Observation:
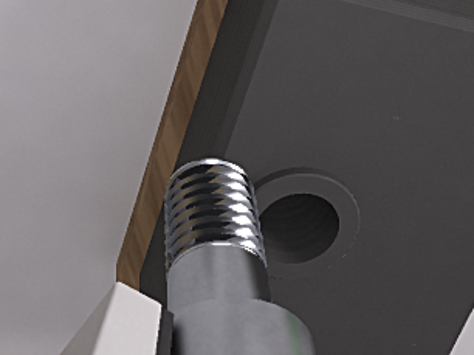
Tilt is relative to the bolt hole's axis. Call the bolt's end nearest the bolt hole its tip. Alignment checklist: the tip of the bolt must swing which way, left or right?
left
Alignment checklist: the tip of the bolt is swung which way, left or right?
right
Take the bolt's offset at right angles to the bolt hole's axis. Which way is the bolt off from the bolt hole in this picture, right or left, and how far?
Left, 14.4 mm
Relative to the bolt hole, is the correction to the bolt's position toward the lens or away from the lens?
Away from the lens
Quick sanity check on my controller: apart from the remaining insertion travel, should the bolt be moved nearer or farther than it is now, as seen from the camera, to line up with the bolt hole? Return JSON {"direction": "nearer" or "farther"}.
{"direction": "farther"}
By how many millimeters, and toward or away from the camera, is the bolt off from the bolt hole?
22.6 mm toward the camera.
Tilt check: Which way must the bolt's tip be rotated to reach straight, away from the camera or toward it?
The tip must be rotated 5° away from the camera.
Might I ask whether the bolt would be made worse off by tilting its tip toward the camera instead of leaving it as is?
Yes
